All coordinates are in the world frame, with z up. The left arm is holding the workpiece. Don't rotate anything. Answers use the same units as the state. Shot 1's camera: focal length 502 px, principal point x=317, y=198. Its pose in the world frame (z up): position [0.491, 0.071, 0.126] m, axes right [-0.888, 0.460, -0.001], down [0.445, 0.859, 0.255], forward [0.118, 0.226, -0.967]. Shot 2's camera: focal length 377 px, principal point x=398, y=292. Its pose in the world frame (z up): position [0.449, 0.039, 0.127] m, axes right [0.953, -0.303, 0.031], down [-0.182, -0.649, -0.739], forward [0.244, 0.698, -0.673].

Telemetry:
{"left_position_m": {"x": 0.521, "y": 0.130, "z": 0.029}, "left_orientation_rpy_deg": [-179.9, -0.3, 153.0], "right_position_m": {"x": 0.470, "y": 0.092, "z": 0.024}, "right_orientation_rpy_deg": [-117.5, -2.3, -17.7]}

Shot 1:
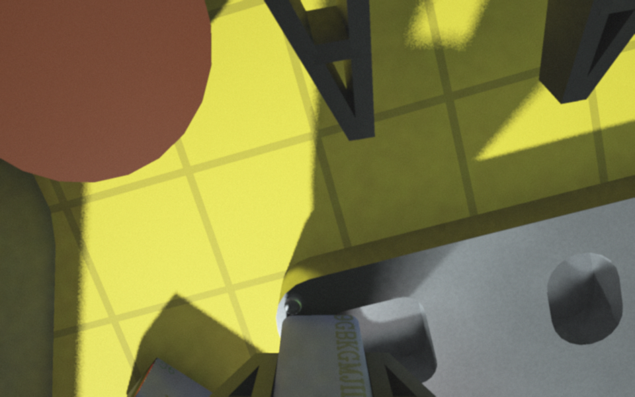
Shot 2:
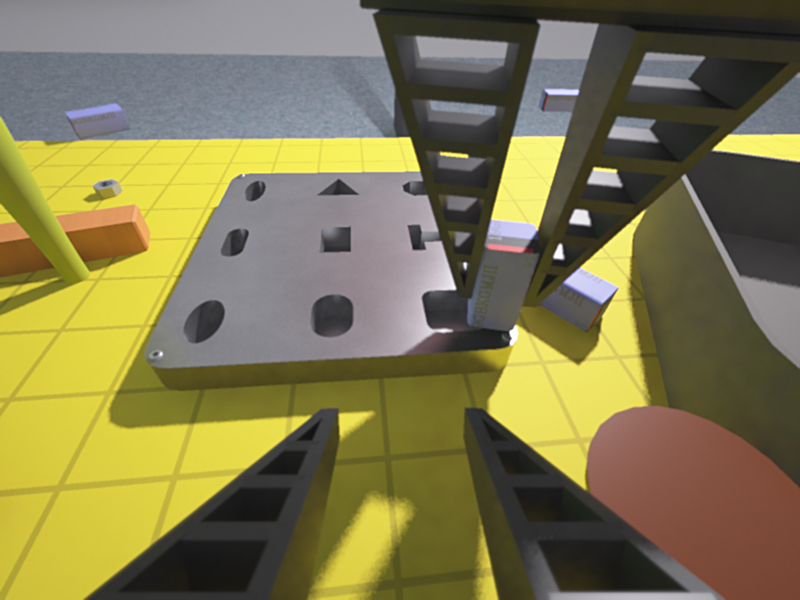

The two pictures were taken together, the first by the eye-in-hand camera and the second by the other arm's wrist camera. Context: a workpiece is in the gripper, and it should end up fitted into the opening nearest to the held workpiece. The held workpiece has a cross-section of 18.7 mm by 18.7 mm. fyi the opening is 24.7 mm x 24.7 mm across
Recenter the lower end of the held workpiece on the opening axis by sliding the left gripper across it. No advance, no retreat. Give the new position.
{"x": 0.508, "y": 0.138, "z": 0.029}
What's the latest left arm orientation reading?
[-179.9, -0.3, 153.0]
